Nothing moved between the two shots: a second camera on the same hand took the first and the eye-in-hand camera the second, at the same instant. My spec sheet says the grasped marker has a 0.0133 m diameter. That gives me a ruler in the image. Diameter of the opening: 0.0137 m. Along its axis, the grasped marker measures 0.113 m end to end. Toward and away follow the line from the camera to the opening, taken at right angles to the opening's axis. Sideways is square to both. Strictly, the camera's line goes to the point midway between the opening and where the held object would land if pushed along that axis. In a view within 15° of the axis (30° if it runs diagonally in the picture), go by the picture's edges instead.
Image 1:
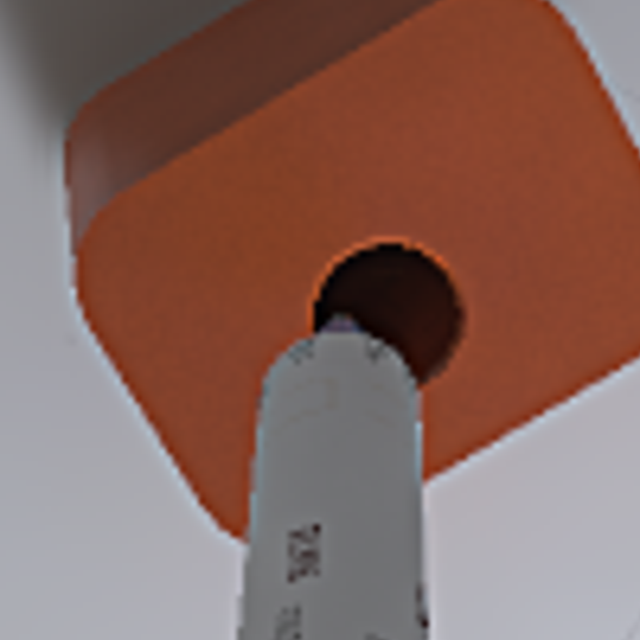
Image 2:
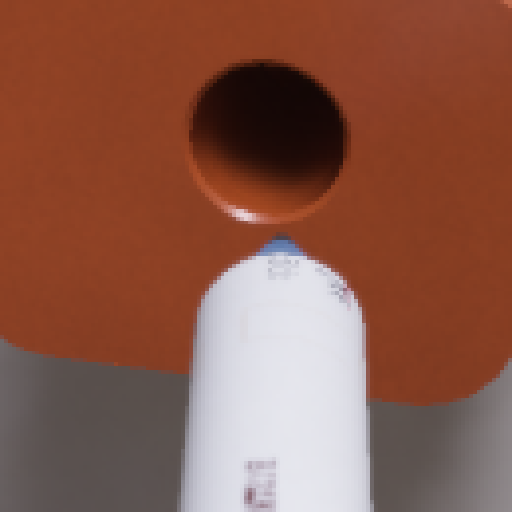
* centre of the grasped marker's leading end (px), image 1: (342, 320)
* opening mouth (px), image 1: (387, 317)
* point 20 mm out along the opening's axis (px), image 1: (414, 374)
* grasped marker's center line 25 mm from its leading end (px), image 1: (339, 423)
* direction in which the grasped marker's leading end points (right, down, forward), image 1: [0.02, -0.47, 0.88]
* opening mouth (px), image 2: (266, 142)
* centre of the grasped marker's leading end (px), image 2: (281, 240)
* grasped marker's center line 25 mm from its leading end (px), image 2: (279, 351)
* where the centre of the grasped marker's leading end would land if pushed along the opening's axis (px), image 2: (299, 199)
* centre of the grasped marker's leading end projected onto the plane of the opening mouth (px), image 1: (330, 292)
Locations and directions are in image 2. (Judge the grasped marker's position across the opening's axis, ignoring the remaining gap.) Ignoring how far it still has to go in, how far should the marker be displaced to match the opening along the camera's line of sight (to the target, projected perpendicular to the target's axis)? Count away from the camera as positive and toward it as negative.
-3.4 mm
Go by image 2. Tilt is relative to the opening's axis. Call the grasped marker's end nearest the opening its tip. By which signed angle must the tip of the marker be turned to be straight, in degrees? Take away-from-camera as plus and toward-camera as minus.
-4°
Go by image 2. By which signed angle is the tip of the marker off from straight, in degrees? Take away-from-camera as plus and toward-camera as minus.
+4°
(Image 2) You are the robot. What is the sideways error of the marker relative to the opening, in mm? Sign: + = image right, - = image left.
+4.7 mm
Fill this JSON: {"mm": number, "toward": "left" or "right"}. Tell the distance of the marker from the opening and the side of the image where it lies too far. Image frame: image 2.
{"mm": 4.7, "toward": "right"}
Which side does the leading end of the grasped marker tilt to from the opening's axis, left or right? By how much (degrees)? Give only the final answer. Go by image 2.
7 degrees left
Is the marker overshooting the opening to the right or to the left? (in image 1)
left
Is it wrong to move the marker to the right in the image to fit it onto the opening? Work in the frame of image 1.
No
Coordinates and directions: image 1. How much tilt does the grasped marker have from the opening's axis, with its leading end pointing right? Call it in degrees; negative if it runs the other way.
8
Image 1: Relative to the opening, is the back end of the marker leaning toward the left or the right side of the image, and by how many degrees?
Toward the left side, 8 degrees
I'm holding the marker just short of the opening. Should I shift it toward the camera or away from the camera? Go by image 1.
I should shift it away from the camera.
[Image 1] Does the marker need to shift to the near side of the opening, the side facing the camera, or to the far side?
far
